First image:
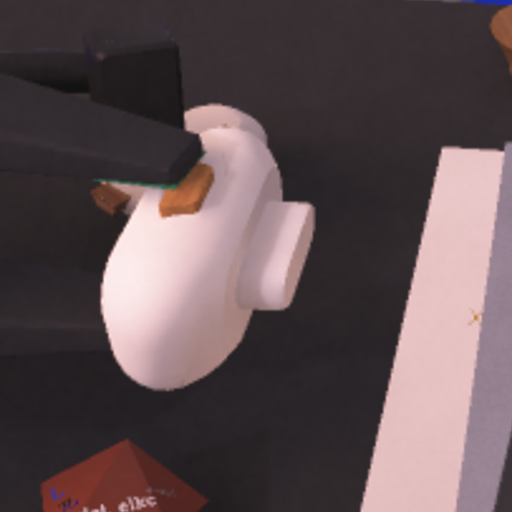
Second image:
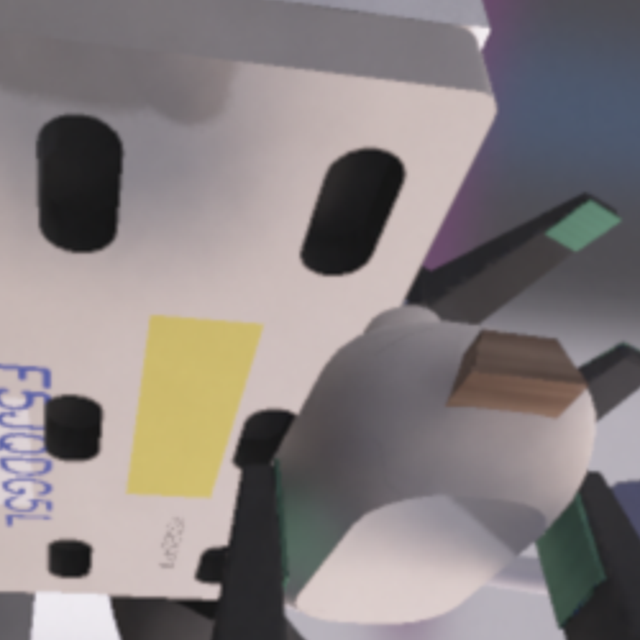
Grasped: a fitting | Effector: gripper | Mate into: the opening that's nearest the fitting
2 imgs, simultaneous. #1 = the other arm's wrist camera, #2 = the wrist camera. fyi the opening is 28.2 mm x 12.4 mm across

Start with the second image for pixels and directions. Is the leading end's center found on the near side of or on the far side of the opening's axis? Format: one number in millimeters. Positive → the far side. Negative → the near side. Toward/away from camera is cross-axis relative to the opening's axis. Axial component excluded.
2.2

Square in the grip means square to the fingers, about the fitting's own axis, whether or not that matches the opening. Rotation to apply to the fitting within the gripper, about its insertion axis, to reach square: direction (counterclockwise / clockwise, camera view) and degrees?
counterclockwise, 8.5°

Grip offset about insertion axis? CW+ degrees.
+8.5°

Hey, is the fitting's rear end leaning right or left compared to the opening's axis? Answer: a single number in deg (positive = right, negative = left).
0.0

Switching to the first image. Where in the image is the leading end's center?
[299, 254]

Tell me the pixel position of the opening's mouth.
[426, 266]

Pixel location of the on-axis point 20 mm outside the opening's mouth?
[332, 260]

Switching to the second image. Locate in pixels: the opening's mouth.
[350, 217]

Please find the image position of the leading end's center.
[382, 360]

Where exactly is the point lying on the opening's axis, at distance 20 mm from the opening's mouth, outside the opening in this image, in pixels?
[363, 317]

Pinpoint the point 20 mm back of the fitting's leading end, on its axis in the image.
[399, 485]

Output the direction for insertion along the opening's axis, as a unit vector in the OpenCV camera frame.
[-0.02, -0.84, 0.54]

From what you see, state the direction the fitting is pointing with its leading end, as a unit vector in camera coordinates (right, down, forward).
[-0.02, -0.84, 0.54]

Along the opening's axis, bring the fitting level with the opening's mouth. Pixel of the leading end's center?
[363, 225]

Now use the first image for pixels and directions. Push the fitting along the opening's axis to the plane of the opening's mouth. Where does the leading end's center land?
[425, 261]

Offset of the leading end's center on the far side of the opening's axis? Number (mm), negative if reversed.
-2.7

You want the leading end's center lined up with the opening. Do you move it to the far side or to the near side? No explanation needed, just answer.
far side
